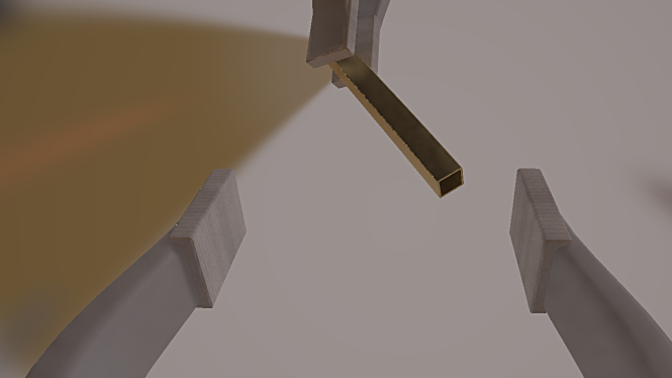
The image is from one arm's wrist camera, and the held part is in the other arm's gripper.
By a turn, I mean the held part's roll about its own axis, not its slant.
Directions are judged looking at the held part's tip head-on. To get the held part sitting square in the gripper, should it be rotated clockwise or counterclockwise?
Counterclockwise
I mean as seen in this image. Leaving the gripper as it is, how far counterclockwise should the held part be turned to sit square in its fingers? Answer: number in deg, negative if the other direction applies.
+23.2
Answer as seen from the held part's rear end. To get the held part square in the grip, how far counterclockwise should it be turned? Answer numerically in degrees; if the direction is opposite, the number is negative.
-23.2
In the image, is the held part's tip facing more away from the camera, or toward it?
Toward
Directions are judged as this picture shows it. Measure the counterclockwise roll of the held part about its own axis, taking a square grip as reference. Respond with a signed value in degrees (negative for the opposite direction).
-23.2
